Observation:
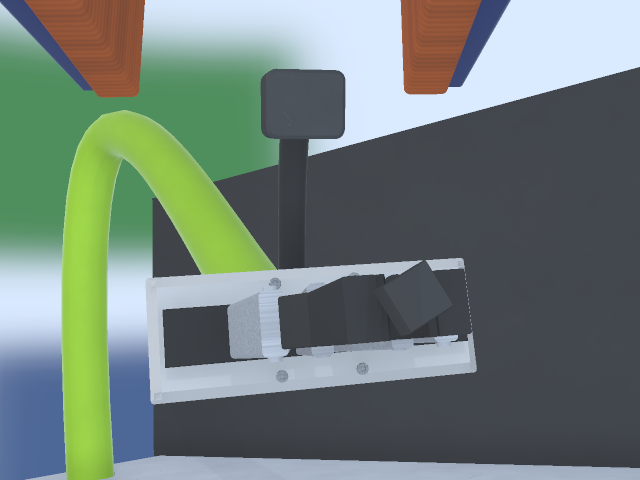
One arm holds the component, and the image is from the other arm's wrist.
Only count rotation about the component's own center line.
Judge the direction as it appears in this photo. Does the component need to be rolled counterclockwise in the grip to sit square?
no
